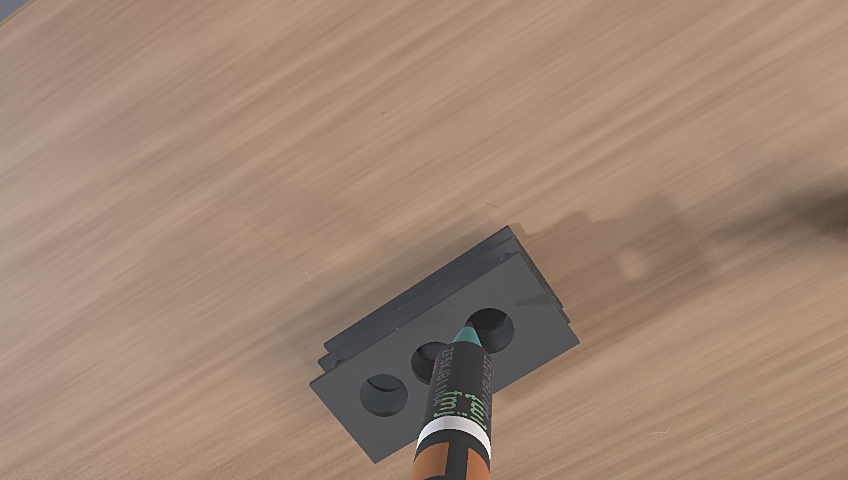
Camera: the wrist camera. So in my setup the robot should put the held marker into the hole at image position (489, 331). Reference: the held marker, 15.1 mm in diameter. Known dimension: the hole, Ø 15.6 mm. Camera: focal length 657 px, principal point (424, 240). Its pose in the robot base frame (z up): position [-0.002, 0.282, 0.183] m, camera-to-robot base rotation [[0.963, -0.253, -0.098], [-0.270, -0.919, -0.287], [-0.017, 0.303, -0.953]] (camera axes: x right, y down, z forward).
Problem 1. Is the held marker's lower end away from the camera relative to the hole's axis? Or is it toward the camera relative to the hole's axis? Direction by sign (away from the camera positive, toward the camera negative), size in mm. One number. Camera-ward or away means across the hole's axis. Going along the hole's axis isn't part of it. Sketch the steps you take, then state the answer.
Leading end at (469, 323), hole at (489, 331)
Gap along the axis ≈ 8.7 mm
Pushed straight in, it lands at (467, 311)
Its miss has a component of 22.0 px toward the camera
Scale that way ≈ 2.96 px/mm
Offset = 22.0 / 2.96 = 7.4 mm
Answer: -7.4
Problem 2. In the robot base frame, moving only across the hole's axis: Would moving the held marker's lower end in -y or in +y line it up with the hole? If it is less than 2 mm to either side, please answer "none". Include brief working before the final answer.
Move right ≈ 5.6 mm, along [0.99, -0.11, 0.00]
Move away from the camera ≈ 7.4 mm, along [-0.11, -0.99, 0.00]
y: 5.6 × -0.11 + 7.4 × -0.99 = -7.9 mm
Answer: -y
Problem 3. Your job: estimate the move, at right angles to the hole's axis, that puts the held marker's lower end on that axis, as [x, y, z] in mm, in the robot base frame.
[4.7, -8.0, 0.0]
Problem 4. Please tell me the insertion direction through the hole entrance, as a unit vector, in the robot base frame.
[0.00, 0.00, -1.00]
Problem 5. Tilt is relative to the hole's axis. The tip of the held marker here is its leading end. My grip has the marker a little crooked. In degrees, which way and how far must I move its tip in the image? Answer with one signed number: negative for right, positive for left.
6°
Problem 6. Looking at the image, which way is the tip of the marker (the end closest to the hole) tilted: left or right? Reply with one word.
right
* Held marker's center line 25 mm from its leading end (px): (464, 364)
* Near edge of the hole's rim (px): (485, 308)
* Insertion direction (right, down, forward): [0.02, -0.30, 0.95]
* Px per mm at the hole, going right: 3.2
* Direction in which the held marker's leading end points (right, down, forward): [0.12, -0.30, 0.95]
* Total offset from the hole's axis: 9.3 mm
